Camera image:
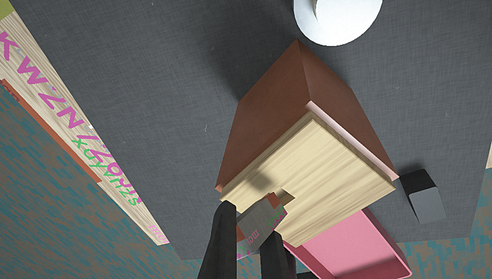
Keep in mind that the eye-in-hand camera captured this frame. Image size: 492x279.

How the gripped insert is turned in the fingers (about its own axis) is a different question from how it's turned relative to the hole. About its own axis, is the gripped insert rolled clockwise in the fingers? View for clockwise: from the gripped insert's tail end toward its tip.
yes

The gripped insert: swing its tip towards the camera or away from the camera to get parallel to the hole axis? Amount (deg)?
towards, 22°

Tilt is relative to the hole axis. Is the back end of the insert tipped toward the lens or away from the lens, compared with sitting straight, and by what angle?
Toward the lens, 22°

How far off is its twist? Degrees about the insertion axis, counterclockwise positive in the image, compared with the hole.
-7

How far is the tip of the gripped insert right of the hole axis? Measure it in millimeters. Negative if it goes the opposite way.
-3.7

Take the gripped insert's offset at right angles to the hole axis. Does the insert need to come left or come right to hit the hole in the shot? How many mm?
Right, 3.7 mm

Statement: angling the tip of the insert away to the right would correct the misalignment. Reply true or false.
false

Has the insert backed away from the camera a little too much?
No

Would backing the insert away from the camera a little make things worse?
No

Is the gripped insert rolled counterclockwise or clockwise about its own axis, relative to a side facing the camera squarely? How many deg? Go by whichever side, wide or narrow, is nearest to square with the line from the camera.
clockwise, 13°

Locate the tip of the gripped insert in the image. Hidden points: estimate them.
(271, 207)

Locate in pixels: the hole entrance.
(278, 197)

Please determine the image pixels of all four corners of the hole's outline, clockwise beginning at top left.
(261, 197), (277, 185), (295, 197), (279, 209)

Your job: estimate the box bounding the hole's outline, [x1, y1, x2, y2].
[261, 185, 295, 209]

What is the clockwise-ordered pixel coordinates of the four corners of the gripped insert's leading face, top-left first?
(257, 201), (273, 192), (286, 212), (269, 221)

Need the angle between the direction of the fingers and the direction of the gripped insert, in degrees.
33°

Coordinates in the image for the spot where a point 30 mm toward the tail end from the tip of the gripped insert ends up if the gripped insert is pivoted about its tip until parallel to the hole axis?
(270, 257)

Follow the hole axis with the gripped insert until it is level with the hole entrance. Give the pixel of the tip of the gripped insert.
(272, 193)
